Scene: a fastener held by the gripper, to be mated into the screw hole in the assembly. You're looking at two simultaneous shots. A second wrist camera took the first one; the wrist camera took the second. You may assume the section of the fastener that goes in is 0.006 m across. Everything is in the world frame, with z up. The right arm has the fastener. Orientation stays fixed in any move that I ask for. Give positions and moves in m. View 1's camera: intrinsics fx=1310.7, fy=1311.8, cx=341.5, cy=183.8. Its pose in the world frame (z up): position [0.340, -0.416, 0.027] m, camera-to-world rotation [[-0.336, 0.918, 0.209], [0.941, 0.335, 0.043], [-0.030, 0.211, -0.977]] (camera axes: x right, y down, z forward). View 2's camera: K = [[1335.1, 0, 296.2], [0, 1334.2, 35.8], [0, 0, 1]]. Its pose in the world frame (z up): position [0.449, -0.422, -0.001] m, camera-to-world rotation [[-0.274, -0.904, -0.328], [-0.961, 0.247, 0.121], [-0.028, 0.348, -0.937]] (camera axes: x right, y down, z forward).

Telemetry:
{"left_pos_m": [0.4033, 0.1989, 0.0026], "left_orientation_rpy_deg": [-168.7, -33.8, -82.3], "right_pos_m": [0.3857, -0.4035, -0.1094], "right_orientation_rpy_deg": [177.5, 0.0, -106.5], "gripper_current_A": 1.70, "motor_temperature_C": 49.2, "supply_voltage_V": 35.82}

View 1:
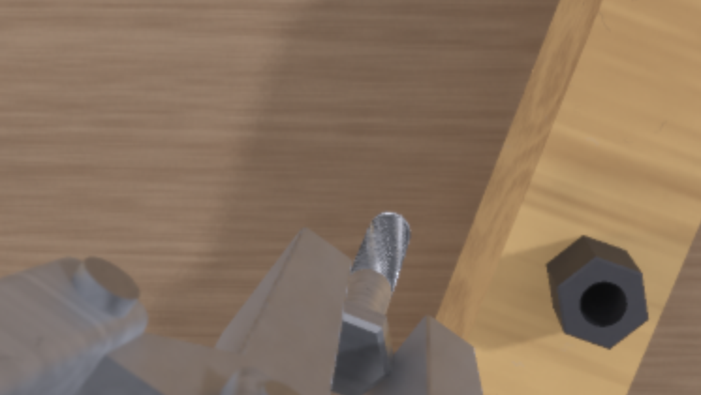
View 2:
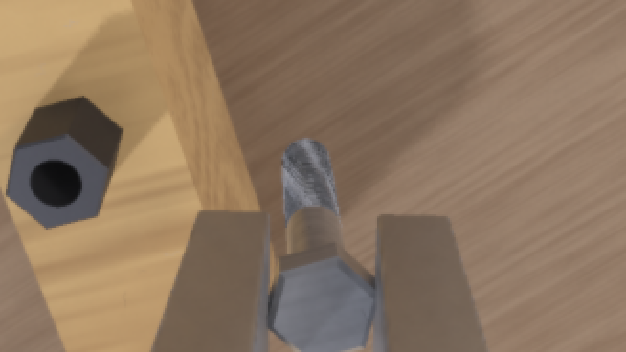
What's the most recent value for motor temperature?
49.2 C
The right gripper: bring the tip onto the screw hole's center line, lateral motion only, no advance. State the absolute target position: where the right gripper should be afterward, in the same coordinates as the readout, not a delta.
[0.3872, -0.3700, -0.1094]
